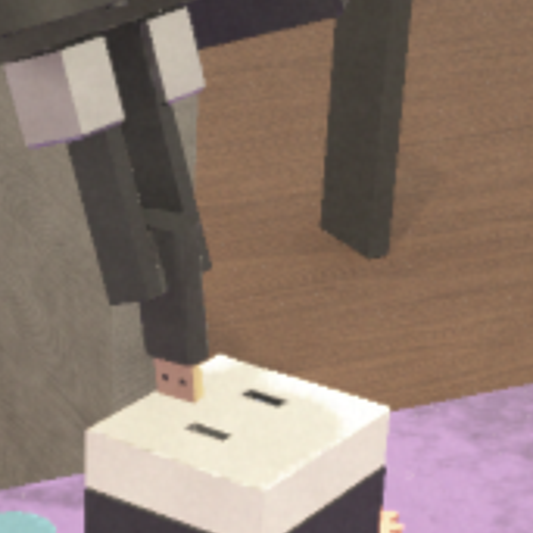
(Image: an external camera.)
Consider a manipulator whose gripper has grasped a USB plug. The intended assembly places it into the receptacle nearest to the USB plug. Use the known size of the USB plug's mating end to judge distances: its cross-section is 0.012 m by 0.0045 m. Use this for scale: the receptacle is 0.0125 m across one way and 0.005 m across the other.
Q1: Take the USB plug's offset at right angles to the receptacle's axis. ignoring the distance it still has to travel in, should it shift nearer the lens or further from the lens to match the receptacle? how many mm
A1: further from the lens, 3 mm

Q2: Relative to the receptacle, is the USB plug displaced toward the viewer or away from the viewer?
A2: Toward the viewer

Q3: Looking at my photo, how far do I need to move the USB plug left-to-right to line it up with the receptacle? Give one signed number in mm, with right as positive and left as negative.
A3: +7 mm

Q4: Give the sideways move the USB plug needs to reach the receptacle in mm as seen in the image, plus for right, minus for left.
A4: +7 mm

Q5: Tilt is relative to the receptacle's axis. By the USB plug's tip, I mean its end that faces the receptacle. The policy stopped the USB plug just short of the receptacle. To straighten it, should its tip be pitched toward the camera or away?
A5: Its tip should be pitched toward the camera.

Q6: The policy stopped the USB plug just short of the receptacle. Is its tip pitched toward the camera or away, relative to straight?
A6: Its tip is pitched away from the camera.

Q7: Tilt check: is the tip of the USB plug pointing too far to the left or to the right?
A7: right

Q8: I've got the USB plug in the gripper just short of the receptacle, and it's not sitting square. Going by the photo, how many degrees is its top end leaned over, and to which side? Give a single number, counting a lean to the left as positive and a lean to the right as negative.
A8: 7°

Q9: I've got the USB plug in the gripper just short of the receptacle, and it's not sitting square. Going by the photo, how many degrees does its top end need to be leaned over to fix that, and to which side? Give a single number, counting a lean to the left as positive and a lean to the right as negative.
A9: -7°
